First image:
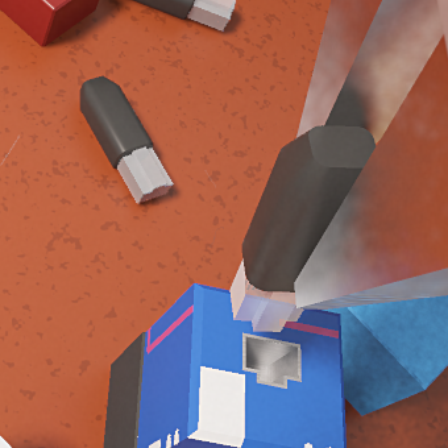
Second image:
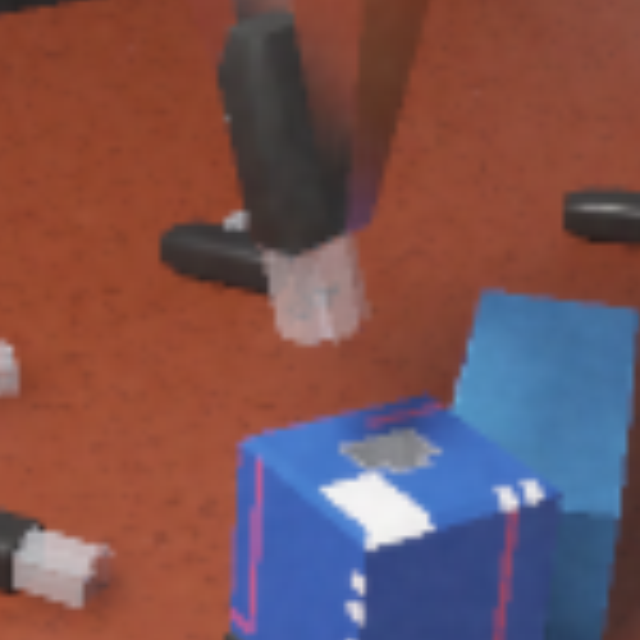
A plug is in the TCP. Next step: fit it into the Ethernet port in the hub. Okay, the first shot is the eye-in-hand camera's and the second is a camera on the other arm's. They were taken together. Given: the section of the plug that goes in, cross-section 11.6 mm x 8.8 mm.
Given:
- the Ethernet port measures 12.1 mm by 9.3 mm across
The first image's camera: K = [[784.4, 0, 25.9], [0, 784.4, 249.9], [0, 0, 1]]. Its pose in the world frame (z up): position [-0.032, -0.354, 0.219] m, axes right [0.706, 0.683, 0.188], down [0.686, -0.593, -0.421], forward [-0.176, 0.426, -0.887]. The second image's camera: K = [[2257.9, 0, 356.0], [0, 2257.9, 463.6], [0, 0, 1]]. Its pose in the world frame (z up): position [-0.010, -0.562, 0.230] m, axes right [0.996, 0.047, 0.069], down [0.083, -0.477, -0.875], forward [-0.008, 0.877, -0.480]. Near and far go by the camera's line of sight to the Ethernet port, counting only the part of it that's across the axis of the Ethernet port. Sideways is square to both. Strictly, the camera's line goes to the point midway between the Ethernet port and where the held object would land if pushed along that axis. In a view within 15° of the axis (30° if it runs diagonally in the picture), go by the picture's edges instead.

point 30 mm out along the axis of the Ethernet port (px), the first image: (347, 308)

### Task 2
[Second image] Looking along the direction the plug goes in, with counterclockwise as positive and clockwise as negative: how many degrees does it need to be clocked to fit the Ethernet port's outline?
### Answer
-5.7°
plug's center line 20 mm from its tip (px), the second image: (299, 199)
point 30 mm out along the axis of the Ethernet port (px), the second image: (405, 270)
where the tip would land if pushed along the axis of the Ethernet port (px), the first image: (212, 345)
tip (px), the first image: (262, 306)
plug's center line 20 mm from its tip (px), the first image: (291, 248)
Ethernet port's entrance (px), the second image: (389, 450)
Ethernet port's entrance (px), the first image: (271, 357)
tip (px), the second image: (324, 326)

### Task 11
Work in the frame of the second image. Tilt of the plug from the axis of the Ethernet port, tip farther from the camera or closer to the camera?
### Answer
farther

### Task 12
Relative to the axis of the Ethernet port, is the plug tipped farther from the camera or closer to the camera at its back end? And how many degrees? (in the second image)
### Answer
2.0° closer

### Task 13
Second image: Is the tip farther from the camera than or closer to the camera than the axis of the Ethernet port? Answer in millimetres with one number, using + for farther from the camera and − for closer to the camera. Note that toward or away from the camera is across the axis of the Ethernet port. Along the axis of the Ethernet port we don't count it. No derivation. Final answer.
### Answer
-8.0

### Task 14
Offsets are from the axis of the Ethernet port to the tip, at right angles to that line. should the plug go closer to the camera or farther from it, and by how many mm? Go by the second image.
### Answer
farther from the camera, 8.0 mm

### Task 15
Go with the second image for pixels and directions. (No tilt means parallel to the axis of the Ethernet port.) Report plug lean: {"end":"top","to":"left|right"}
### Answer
{"end":"top","to":"left"}
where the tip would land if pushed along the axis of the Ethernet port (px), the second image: (314, 469)
